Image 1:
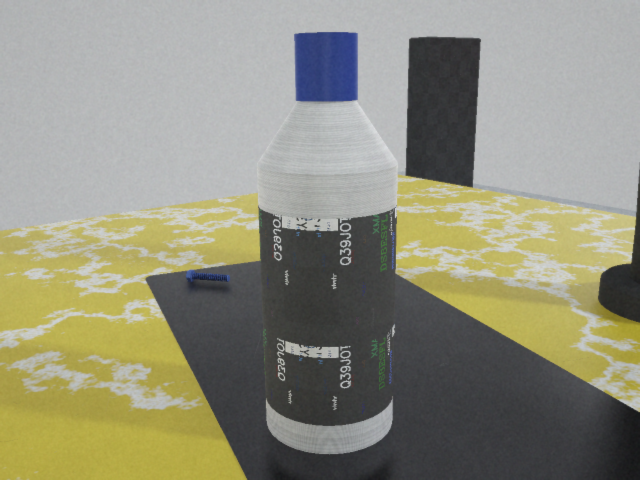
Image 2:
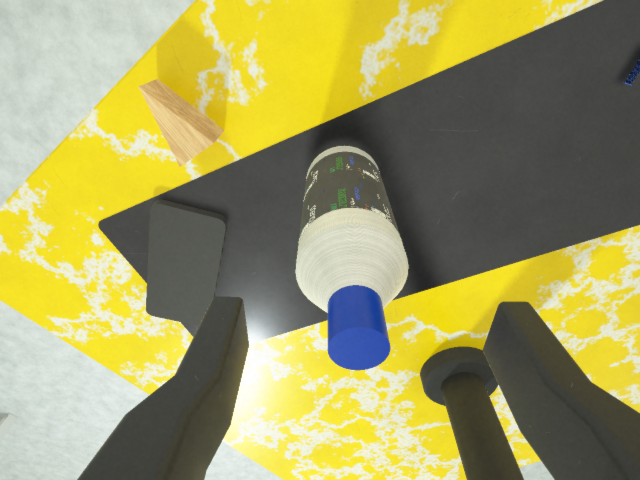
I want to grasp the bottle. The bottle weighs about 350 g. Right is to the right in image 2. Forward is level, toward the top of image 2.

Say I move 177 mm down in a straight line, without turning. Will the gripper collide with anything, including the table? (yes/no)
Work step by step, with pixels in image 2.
Path of the gripper's tip: (367, 326) to (345, 149)
Height above the table: 216 mm to 38 mm
After 125 mm, the body of the gripper hits the bottle at (356, 273).
Answer: yes
